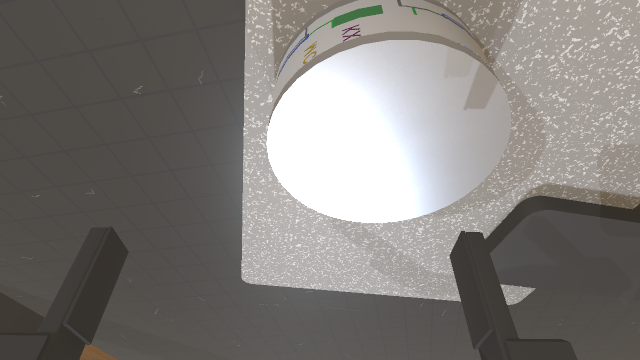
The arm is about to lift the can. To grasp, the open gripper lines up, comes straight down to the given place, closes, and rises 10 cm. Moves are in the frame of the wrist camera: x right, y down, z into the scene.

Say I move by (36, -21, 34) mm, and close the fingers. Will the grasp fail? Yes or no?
No

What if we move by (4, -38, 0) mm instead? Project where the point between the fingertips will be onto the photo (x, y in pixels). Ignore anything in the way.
(301, 121)

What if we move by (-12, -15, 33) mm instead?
(265, 190)
